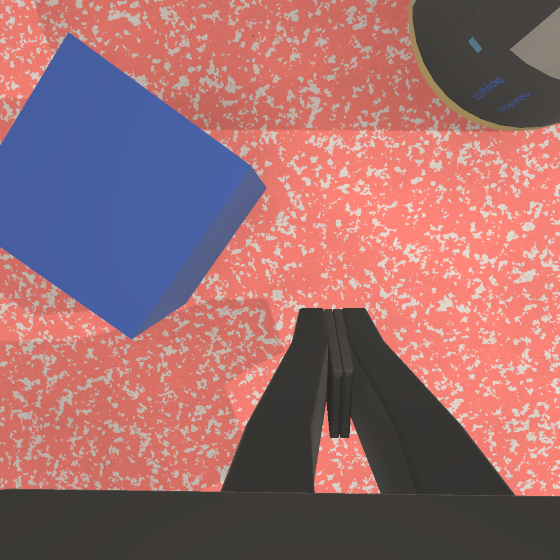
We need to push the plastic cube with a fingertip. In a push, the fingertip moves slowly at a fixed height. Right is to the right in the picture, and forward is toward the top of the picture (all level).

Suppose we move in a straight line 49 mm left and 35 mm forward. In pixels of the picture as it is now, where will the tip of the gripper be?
(160, 214)

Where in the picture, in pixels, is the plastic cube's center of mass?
(140, 199)

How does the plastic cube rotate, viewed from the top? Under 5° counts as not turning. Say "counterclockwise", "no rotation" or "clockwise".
no rotation
